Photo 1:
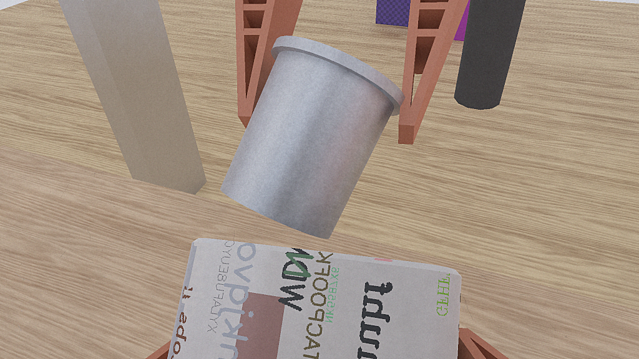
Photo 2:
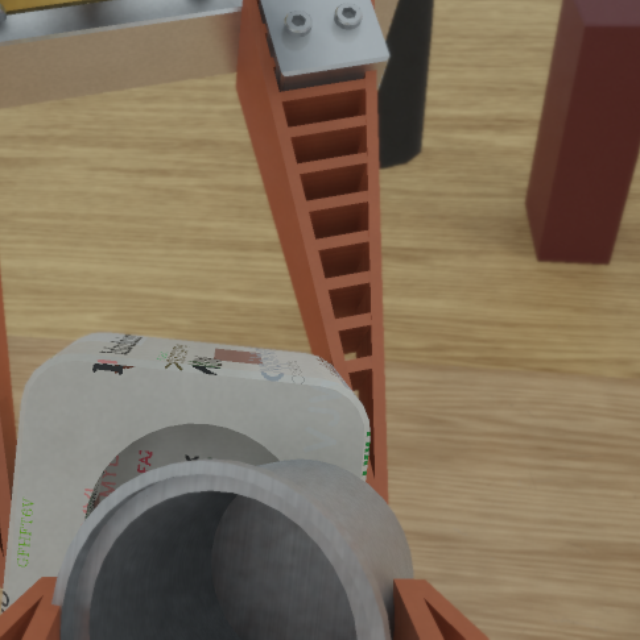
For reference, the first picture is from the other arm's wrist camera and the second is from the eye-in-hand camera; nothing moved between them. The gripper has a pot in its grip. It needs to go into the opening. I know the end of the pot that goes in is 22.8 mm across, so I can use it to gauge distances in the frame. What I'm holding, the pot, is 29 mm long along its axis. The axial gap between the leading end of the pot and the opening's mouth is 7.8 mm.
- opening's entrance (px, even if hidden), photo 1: (330, 261)
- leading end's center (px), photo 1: (275, 212)
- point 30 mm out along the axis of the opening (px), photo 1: (350, 107)
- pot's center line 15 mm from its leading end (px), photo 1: (308, 142)
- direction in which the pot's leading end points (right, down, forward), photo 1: [-0.42, 0.91, -0.01]
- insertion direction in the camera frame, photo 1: [-0.14, 0.96, -0.25]
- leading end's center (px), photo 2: (305, 567)
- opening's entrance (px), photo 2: (195, 535)
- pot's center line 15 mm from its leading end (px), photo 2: (263, 600)
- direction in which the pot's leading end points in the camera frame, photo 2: [0.35, 0.13, 0.93]
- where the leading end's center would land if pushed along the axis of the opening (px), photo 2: (299, 542)
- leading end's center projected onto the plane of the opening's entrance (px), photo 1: (268, 253)
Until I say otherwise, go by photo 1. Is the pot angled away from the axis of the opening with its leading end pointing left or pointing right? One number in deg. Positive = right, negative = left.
-16
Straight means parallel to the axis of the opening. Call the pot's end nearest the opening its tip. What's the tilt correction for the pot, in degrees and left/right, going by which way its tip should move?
16° right
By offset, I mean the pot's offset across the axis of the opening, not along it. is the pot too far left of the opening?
yes
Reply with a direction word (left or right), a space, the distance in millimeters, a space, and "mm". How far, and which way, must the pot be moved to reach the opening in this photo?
right 11.5 mm
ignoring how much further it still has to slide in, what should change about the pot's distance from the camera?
make it closer
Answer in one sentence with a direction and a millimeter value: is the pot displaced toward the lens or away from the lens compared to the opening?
It is displaced 3.7 mm away from the lens.
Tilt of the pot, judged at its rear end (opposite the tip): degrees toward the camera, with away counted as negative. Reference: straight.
14°
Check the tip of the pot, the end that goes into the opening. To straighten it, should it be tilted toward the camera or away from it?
Toward the camera
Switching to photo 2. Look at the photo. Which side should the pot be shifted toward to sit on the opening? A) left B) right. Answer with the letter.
A
